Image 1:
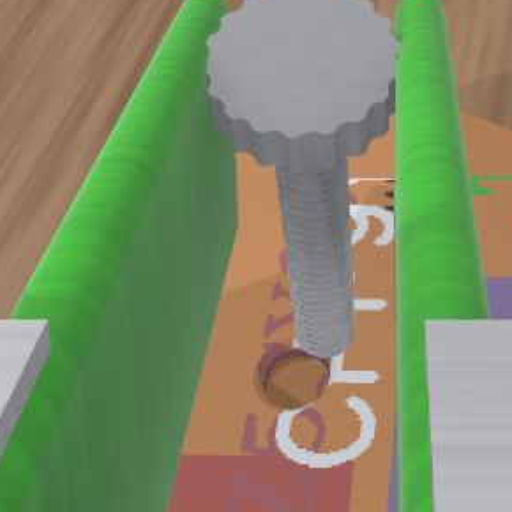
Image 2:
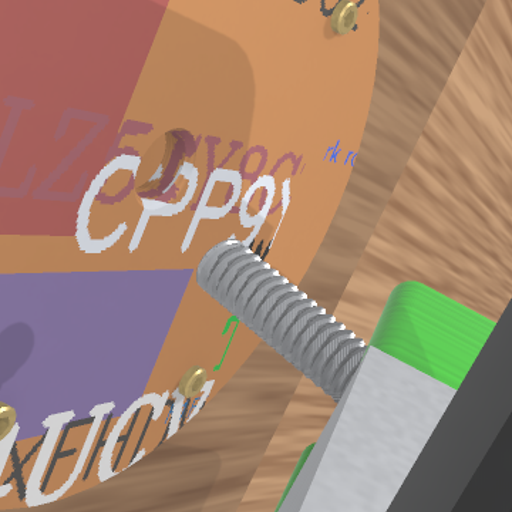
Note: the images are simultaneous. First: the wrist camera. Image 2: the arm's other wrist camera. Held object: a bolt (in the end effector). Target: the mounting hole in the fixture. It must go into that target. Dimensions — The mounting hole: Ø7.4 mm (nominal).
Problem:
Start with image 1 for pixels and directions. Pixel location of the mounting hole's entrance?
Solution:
(294, 373)

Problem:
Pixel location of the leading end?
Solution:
(325, 331)

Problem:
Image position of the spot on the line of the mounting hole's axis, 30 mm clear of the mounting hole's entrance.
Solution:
(237, 180)

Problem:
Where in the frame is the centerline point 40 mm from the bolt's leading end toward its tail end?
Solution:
(304, 78)

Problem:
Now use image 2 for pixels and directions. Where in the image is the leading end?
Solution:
(218, 262)

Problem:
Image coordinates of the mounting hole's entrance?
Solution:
(166, 169)

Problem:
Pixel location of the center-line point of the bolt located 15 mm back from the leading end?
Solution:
(326, 351)

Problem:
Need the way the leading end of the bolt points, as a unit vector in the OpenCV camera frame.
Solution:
[-0.76, -0.55, 0.35]

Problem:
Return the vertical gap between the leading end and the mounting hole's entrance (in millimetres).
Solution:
11 mm

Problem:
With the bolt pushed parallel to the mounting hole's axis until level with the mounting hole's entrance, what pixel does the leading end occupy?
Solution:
(132, 217)

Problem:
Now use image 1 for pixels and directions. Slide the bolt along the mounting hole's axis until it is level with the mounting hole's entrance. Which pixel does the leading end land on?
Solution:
(341, 393)

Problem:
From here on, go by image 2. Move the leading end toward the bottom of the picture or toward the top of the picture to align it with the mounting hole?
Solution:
Up

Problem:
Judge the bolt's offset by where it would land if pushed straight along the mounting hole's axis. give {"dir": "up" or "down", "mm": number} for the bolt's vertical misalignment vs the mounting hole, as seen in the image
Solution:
{"dir": "down", "mm": 6}

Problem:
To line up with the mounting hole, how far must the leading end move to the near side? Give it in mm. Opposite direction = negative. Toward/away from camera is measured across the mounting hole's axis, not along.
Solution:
-1

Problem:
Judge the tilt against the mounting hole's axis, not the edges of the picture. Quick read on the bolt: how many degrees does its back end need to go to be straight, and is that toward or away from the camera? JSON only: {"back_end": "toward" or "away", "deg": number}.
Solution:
{"back_end": "away", "deg": 6.7}

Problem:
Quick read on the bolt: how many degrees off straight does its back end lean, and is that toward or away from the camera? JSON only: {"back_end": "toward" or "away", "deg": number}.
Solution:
{"back_end": "toward", "deg": 6.7}

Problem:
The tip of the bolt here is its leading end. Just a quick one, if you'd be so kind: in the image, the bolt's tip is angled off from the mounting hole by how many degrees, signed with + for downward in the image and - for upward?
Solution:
-9.7°

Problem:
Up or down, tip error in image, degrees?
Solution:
Up 9.7°

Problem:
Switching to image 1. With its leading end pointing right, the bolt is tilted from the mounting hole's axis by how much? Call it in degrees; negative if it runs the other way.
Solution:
-4.1
